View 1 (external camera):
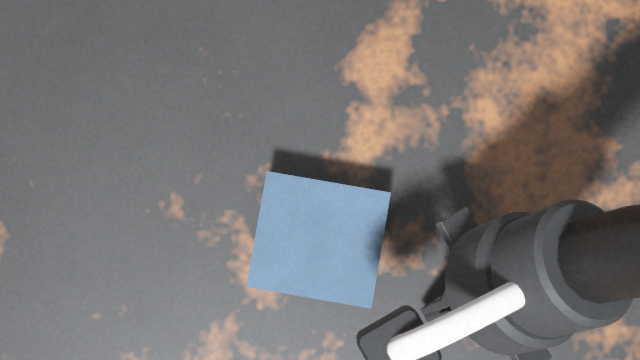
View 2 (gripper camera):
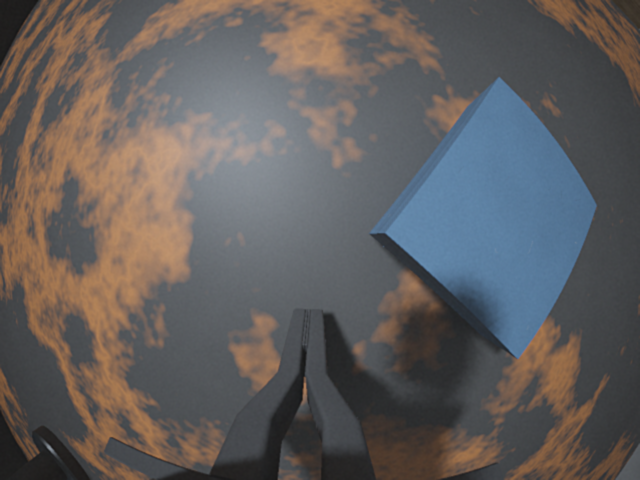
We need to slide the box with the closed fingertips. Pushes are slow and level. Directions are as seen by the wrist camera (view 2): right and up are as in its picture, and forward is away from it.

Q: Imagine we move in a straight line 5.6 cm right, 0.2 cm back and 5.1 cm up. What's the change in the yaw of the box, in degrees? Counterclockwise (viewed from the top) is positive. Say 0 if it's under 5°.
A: -28
